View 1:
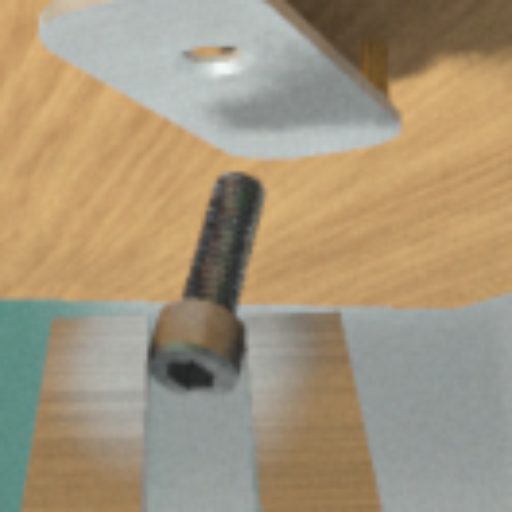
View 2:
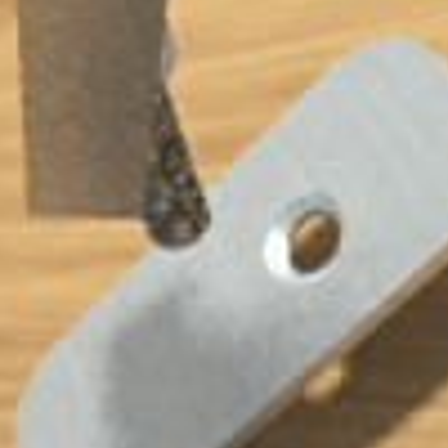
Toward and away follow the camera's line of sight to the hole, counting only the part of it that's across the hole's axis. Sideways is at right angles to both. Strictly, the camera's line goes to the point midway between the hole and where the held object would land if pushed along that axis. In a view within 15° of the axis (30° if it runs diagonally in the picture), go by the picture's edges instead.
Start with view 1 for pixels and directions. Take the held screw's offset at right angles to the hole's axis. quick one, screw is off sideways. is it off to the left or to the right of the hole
to the right

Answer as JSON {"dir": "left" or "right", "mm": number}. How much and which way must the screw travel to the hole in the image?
{"dir": "left", "mm": 3.4}

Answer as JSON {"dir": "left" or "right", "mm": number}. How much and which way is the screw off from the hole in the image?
{"dir": "right", "mm": 3.4}

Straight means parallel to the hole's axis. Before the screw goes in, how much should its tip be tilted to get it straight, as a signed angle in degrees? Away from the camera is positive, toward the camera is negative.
-28°

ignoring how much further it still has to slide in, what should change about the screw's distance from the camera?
make it closer

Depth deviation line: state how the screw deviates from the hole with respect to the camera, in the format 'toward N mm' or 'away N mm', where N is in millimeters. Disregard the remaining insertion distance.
away 4.7 mm

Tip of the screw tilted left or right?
Right

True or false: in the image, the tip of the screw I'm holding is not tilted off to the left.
True
